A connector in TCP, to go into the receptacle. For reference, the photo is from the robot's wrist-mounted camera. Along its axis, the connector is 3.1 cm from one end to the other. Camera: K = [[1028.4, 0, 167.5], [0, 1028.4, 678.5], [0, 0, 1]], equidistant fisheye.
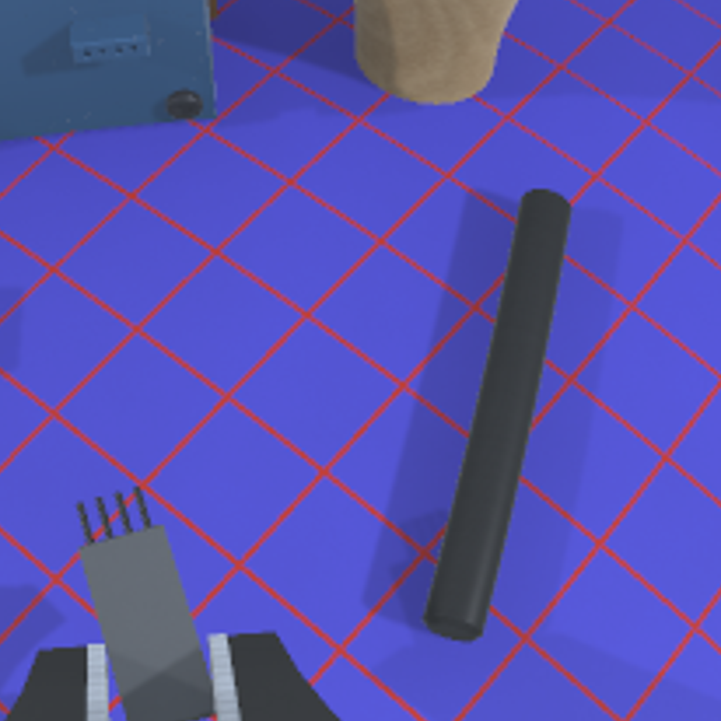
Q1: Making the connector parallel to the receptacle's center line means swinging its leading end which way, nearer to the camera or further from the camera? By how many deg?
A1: 2° nearer
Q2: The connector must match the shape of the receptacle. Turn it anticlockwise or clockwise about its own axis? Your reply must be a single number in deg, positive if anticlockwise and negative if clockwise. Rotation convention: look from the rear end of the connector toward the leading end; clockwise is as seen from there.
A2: 6
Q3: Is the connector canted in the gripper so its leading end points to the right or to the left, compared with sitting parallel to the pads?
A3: Left
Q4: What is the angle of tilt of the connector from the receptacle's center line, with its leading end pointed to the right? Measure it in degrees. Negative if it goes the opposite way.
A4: -15
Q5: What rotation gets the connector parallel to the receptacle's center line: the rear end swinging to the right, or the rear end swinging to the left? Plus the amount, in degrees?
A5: 15° left
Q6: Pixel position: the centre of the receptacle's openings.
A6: x=110, y=51
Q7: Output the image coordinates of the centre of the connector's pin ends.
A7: x=108, y=496
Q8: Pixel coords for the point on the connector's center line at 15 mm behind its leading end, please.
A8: x=139, y=602
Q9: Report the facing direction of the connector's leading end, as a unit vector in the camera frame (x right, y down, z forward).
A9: [-0.28, -0.94, 0.20]
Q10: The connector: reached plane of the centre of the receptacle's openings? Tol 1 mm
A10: No
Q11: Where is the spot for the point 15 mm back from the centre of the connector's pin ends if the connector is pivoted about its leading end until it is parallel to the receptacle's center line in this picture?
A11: x=108, y=608
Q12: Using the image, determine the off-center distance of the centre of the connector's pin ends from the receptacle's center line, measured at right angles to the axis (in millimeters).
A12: 0.1
